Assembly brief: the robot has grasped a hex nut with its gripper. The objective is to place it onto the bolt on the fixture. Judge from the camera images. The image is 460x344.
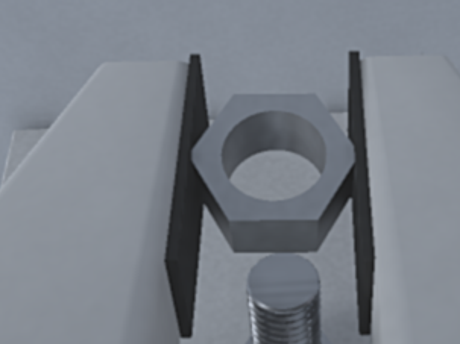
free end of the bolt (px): (283, 280)
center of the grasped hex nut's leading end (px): (276, 192)
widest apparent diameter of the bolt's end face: 73 px
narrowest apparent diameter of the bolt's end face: 60 px
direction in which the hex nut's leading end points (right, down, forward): [0.00, 0.52, 0.86]
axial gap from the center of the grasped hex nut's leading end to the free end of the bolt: 10.6 mm
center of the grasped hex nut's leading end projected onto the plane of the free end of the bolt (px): (281, 282)

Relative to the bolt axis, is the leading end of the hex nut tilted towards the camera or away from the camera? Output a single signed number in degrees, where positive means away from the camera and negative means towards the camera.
12.9
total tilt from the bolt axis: 12.9°
